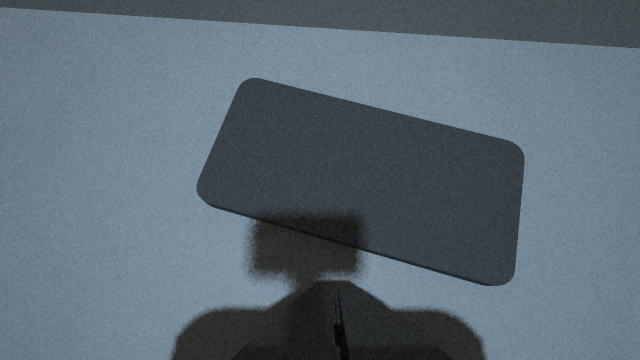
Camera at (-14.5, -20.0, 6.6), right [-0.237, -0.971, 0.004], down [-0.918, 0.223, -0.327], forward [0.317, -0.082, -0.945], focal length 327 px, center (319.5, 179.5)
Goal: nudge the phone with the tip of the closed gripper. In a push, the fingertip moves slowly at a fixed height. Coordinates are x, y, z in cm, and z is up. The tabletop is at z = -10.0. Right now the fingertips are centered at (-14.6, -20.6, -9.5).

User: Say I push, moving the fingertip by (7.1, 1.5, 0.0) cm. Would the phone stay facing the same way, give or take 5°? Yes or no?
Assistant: No

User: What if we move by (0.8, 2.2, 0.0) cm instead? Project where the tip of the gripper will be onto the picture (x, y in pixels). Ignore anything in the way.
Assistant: (283, 285)
